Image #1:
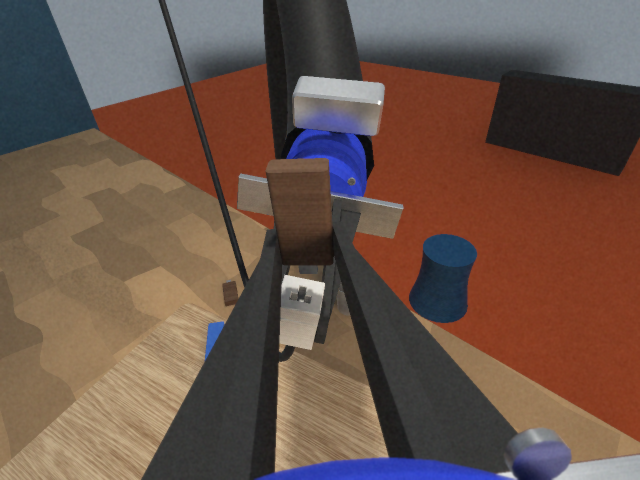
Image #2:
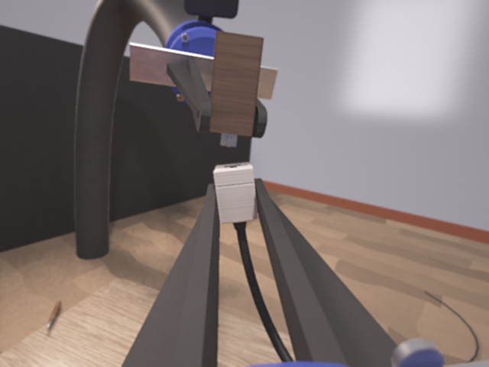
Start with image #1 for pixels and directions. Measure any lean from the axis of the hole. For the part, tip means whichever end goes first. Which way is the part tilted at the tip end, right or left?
Right

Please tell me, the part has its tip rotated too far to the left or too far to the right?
Too far to the right.

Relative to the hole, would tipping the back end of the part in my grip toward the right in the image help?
Yes

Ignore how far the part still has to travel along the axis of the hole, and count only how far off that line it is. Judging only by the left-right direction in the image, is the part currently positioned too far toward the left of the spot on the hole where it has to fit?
No

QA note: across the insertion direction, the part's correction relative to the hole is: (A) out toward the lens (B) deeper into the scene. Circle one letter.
A

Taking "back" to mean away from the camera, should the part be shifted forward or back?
forward

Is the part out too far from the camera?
Yes
